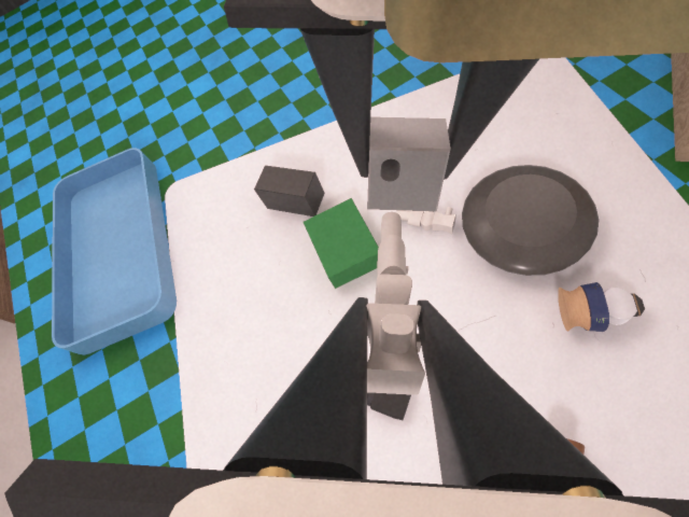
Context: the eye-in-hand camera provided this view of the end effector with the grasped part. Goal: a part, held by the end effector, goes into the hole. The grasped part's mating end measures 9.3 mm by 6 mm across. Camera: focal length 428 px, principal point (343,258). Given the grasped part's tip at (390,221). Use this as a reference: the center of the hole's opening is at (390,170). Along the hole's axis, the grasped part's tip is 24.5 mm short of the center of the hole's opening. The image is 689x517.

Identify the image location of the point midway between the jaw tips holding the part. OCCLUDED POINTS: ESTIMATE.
(392,306)
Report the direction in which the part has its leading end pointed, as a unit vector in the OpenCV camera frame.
[0.06, -0.78, 0.62]
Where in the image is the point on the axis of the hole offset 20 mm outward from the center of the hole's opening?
(390,211)
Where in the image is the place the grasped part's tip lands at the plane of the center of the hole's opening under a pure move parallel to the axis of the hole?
(390,170)
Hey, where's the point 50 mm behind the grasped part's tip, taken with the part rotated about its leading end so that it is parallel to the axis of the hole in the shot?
(392,374)
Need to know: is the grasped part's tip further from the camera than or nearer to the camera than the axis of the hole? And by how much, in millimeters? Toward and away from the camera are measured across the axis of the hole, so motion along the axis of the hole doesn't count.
0 mm
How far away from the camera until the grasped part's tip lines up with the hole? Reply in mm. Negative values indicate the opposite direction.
0
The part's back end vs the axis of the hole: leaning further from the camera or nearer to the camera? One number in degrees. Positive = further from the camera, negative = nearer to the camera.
0
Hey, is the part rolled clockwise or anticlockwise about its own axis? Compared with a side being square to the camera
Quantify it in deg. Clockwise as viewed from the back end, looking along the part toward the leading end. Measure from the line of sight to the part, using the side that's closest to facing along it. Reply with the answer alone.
clockwise, 5°
